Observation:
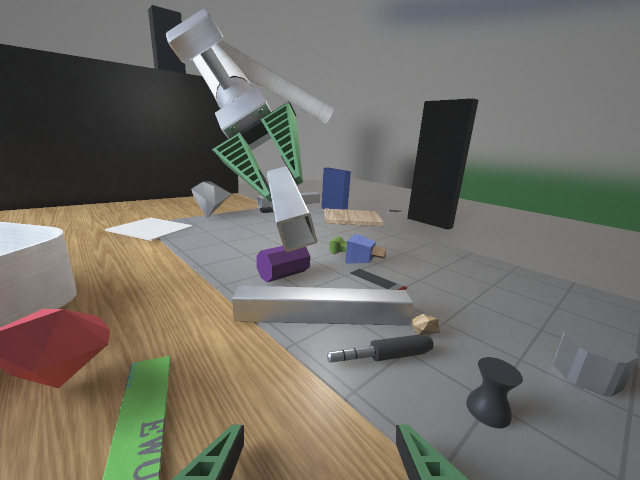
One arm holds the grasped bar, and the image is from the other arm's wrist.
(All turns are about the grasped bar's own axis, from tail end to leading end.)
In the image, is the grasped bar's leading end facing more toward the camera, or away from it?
Toward
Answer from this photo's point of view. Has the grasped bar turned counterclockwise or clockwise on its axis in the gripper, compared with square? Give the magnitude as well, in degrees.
Clockwise, 16 degrees
